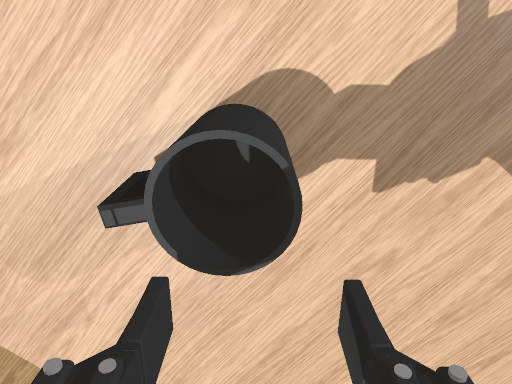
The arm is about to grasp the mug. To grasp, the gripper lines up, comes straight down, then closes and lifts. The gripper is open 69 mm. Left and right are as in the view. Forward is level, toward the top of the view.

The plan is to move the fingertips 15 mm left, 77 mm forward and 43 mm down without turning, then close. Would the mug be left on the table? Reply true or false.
true

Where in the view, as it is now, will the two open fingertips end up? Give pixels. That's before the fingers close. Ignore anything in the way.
(144, 98) and (299, 100)

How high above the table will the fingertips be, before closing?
65 mm
